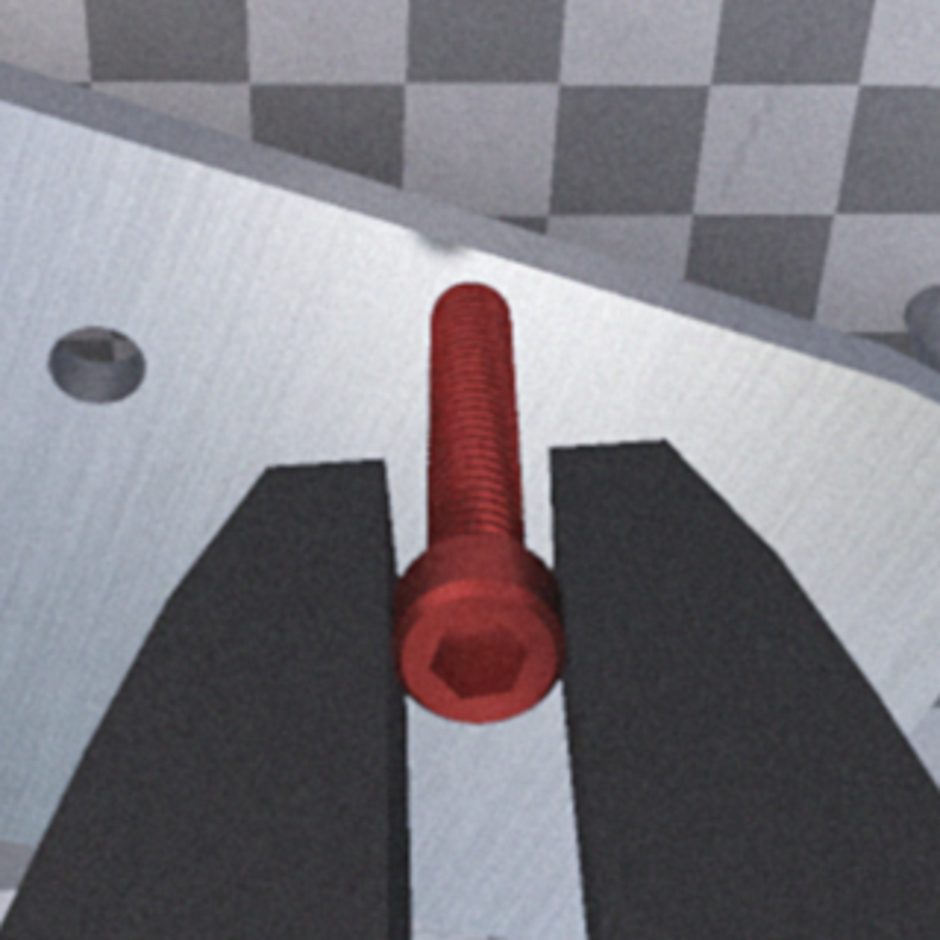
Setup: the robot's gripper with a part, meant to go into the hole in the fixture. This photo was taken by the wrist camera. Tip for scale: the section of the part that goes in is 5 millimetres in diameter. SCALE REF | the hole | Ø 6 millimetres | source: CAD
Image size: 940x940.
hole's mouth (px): [97, 366]
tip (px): [470, 316]
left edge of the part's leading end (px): [429, 315]
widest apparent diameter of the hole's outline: 99 px
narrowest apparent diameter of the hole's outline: 78 px
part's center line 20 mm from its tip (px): [474, 484]
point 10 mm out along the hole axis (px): [87, 469]
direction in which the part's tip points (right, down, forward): [-0.02, -0.51, 0.86]
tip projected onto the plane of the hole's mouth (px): [464, 268]
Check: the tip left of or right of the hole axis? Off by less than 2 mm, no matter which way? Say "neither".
right
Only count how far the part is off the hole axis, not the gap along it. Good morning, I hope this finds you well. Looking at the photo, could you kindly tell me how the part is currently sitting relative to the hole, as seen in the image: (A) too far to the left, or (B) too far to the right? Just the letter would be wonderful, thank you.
B
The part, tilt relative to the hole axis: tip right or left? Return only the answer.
right
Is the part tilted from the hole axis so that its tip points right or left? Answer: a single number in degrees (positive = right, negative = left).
4.5
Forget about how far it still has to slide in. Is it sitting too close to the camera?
Yes
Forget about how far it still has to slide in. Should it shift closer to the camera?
No
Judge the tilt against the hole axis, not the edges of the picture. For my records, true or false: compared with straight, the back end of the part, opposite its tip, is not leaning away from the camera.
True
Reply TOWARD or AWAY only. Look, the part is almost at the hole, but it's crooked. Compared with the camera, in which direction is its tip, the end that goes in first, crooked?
AWAY
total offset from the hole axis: 23.5 mm
